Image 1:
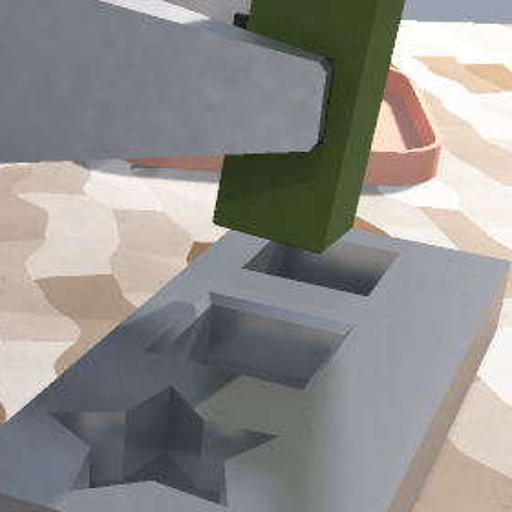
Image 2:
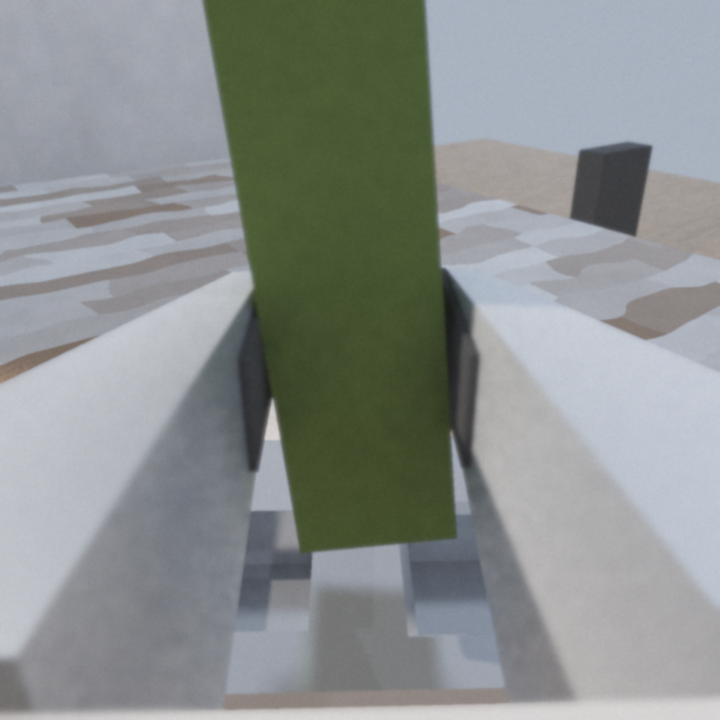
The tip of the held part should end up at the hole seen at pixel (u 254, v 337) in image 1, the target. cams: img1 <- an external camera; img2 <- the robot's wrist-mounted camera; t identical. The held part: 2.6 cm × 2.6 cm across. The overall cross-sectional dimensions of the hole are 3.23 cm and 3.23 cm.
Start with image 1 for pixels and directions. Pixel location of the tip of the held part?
(283, 227)

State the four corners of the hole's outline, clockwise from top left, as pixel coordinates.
(157, 349), (213, 296), (344, 326), (301, 385)

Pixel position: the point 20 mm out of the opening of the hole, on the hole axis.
(263, 252)

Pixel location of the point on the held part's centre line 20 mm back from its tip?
(301, 141)

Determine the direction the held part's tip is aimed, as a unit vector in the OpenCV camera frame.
[-0.16, 0.88, 0.44]

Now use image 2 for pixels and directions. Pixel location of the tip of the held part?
(375, 501)

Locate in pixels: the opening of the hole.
(491, 559)

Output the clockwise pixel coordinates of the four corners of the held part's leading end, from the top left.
(312, 471), (435, 458), (452, 539), (304, 553)

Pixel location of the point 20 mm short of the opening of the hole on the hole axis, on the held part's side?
(500, 478)

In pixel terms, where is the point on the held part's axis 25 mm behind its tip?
(361, 379)

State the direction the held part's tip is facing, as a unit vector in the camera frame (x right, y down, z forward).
[0.10, 0.91, 0.41]

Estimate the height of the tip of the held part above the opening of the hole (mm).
18

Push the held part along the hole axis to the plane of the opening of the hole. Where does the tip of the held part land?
(375, 573)

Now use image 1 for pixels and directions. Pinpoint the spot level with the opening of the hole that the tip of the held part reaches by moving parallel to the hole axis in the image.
(275, 297)

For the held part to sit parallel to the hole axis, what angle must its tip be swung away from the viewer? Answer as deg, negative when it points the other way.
4.4

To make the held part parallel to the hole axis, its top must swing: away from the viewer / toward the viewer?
toward

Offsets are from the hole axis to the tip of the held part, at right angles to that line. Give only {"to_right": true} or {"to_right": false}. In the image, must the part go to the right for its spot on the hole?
{"to_right": false}

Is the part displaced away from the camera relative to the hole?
Yes

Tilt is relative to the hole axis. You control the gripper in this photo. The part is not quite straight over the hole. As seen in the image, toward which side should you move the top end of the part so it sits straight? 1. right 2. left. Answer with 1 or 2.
2

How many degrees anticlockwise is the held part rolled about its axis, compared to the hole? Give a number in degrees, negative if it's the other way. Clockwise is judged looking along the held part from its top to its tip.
0.0

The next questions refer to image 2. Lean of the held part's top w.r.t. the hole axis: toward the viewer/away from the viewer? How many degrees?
2.5° away

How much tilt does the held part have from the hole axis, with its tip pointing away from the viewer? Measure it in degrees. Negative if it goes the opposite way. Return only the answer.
-2.5
